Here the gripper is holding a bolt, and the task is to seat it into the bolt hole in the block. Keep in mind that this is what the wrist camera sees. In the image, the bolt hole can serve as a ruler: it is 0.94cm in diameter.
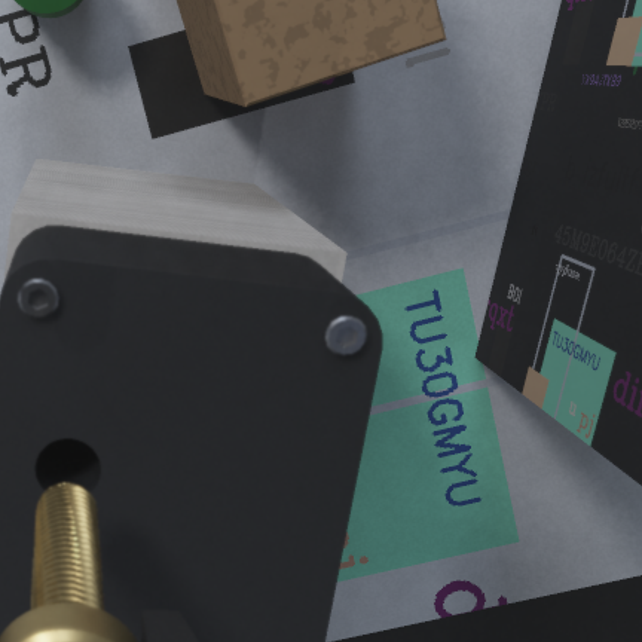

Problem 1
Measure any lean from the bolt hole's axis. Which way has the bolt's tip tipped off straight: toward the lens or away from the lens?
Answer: Toward the lens, by 2°.
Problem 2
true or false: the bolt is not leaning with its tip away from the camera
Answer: true
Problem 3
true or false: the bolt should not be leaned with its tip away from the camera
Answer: false
